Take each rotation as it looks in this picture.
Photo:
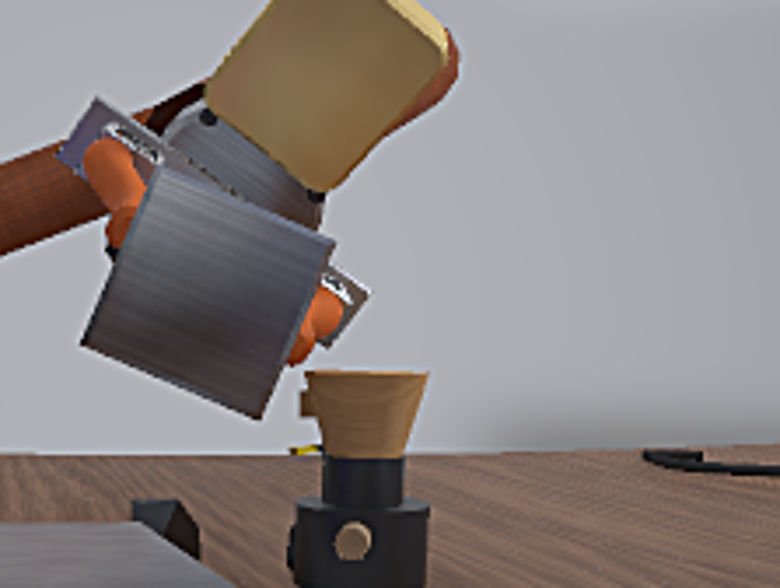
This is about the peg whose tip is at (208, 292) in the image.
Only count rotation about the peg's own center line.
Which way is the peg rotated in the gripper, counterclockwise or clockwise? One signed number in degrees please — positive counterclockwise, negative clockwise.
12

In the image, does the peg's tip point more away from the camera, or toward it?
toward

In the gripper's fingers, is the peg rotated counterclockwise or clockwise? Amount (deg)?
counterclockwise, 12 deg
